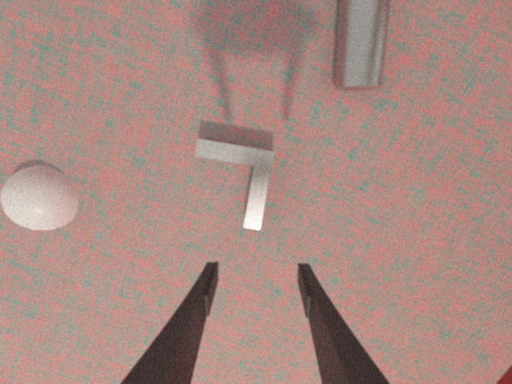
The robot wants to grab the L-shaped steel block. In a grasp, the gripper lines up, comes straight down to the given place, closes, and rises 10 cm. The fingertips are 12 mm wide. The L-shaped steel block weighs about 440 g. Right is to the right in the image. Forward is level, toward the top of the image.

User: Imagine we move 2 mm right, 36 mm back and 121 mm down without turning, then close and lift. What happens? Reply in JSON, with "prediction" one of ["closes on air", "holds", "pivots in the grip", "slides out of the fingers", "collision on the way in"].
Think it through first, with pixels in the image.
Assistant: Open fingertips: [239, 238] and [281, 239]
Their height above the table: 16 mm
Way in: clear.
Between the pads: nothing. They close 9 mm to the side of it.
Answer: {"prediction": "closes on air"}
